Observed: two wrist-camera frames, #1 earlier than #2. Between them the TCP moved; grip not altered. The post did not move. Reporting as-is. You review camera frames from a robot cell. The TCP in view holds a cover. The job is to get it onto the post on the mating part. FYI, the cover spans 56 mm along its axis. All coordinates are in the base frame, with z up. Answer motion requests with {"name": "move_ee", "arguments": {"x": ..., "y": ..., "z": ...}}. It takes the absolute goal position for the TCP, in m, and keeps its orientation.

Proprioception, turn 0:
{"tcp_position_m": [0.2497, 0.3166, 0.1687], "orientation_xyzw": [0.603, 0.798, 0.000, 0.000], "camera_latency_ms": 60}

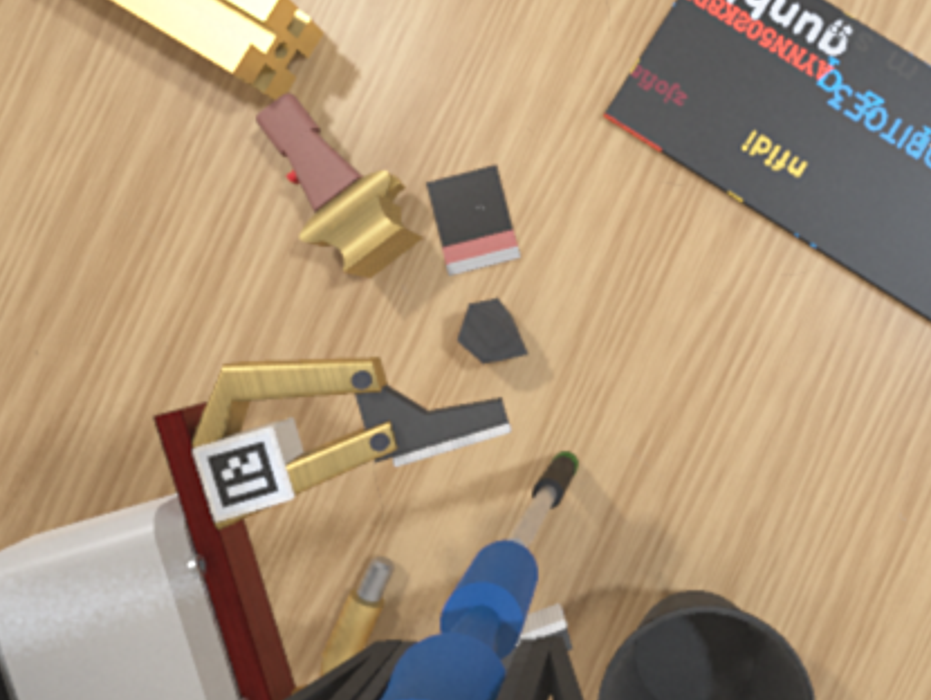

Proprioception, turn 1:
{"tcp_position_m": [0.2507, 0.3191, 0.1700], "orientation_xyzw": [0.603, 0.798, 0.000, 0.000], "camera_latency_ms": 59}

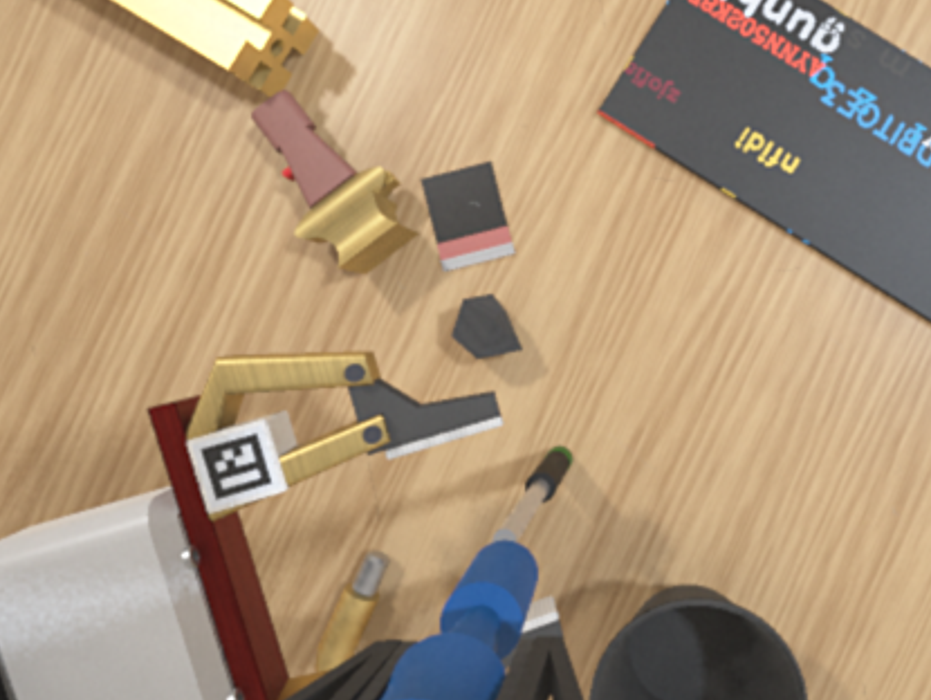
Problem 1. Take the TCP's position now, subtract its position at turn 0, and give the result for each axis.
[0.0010, 0.0025, 0.0013]
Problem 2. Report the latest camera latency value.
59 ms
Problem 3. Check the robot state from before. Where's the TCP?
[0.2507, 0.3191, 0.1700]
